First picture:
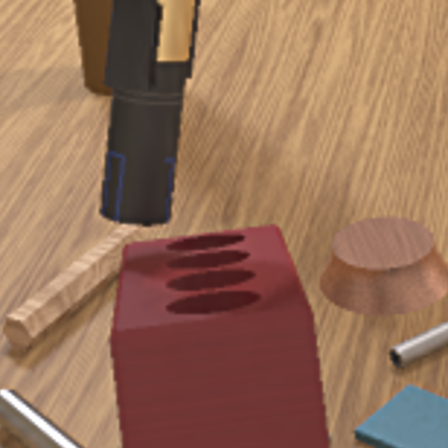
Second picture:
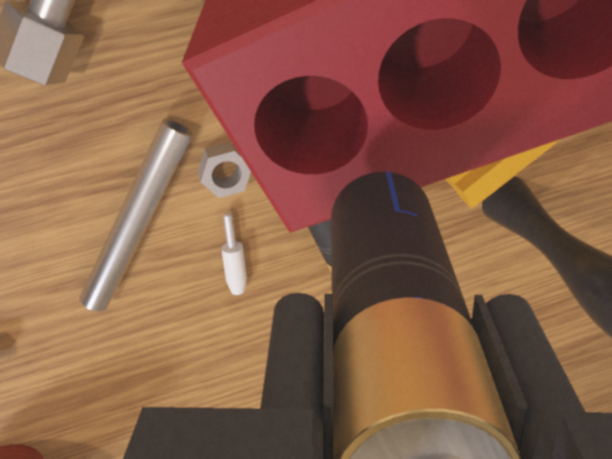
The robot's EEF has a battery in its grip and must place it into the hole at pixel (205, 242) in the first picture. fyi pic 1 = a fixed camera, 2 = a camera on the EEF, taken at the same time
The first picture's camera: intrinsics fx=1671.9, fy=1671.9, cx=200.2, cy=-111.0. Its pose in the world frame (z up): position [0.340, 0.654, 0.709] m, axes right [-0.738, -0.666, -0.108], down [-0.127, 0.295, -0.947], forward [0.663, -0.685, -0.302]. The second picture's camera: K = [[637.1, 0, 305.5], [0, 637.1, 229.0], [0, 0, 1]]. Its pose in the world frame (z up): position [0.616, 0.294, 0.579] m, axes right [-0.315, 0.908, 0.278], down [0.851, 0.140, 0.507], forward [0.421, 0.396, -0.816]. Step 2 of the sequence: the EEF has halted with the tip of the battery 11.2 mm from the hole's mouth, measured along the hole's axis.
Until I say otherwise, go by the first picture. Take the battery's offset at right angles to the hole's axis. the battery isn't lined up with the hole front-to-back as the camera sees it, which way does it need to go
back, away from the camera
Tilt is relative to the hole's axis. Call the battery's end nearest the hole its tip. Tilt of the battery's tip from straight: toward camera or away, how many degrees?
Away, 6°
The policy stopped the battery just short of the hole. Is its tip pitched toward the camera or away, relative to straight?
Its tip is pitched away from the camera.
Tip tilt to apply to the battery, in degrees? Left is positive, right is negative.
-13°
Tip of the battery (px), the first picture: [134, 216]
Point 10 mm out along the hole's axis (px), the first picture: [201, 208]
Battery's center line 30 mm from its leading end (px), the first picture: [145, 115]
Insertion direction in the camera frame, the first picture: [0.12, 0.99, -0.03]
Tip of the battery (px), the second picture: [380, 217]
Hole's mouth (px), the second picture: [310, 128]
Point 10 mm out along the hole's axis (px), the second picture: [310, 154]
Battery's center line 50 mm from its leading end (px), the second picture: [407, 369]
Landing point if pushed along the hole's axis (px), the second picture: [377, 186]
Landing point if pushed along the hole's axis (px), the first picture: [139, 255]
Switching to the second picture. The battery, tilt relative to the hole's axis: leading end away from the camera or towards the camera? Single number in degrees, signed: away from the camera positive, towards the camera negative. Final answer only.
14
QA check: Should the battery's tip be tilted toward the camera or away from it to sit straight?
The tip should be tilted 14° toward the camera.
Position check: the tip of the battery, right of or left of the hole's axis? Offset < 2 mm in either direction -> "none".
Right
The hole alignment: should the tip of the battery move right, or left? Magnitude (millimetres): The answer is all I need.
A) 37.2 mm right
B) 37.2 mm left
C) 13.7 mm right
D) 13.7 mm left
D
